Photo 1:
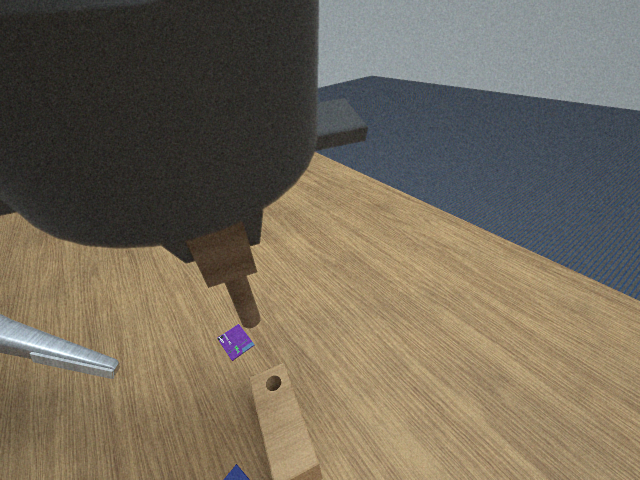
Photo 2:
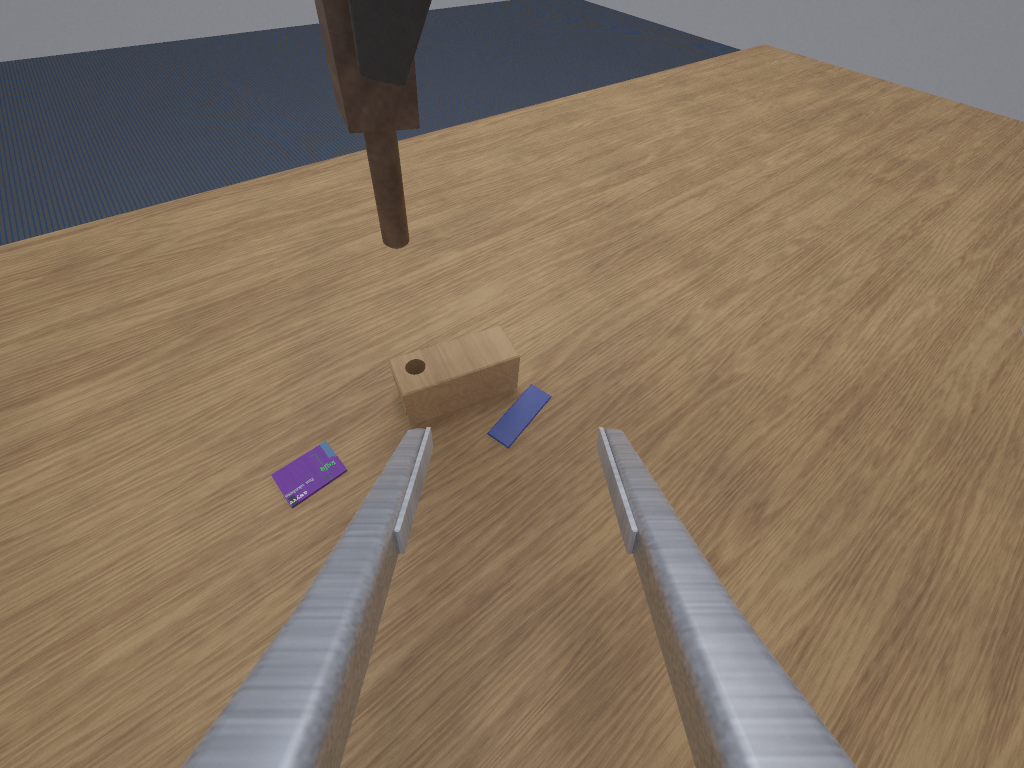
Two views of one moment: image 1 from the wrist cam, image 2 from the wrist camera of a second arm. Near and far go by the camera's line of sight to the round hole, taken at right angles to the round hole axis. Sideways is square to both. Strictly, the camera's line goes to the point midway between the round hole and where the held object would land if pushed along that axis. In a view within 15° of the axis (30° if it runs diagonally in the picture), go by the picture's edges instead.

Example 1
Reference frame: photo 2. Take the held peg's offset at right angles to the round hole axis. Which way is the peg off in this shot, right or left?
It's off to the right.

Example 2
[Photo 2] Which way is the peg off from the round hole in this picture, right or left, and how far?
Right, 4.0 mm

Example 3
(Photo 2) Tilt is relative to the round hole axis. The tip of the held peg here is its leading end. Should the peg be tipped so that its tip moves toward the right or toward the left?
Its tip should move toward the right.
